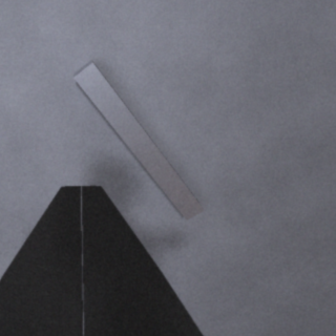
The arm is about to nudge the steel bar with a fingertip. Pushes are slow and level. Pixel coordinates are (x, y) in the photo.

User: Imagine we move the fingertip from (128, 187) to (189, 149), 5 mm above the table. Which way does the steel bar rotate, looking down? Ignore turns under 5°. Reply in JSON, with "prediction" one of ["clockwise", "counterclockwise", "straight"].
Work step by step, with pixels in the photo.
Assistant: In the photo, it goes mostly right.
The center of mass is at (142, 145).
The push's line passes below the center of mass.
Pushing right, below the center of mass, turns it counterclockwise.
Answer: {"prediction": "counterclockwise"}
